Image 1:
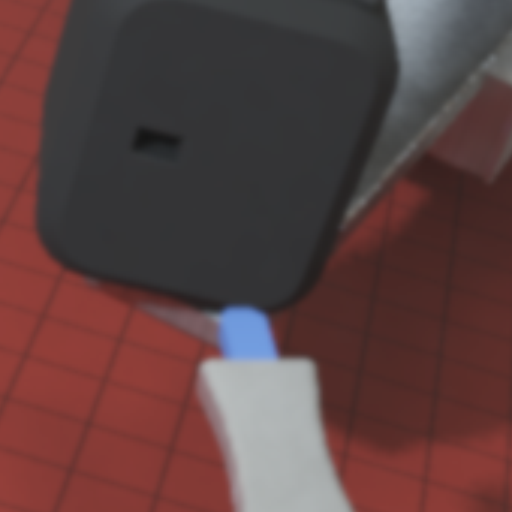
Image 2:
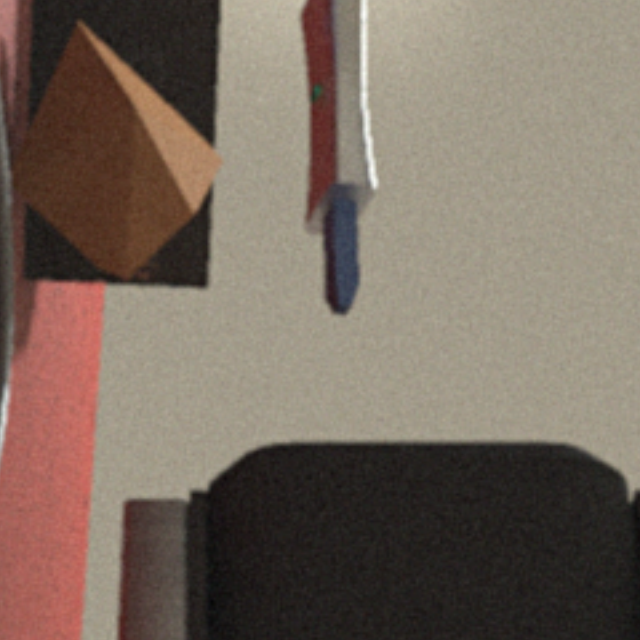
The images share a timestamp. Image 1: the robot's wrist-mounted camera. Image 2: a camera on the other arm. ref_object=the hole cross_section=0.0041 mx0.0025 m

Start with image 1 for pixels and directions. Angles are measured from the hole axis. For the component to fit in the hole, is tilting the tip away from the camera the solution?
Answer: Yes
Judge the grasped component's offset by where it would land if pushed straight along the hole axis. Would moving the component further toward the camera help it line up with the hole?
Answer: Yes
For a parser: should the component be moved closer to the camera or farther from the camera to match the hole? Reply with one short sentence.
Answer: It should be moved closer to the camera.
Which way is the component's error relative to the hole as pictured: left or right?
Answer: Right
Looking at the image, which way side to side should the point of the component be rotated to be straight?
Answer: Right
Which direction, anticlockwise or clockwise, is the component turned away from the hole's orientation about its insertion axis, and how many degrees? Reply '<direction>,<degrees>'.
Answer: anticlockwise,11
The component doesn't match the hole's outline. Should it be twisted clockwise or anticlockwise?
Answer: clockwise
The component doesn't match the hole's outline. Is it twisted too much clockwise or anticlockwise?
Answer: anticlockwise
